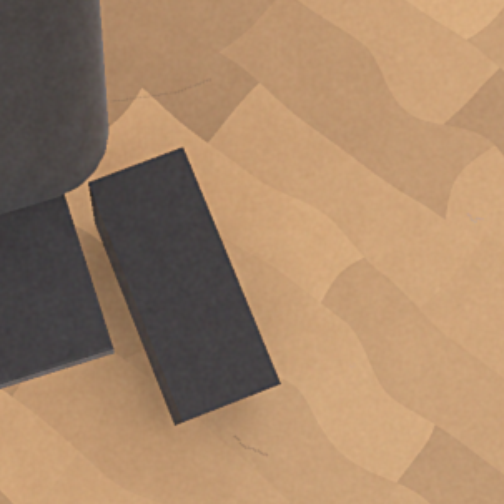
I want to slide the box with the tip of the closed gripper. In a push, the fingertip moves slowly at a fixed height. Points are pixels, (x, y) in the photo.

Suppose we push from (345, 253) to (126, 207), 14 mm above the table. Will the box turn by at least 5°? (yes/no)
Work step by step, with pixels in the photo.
In the photo, it goes mostly left.
The center of mass is at (178, 295).
The push's line passes above the center of mass.
Pushing left, above the center of mass, turns it counterclockwise.
Answer: yes
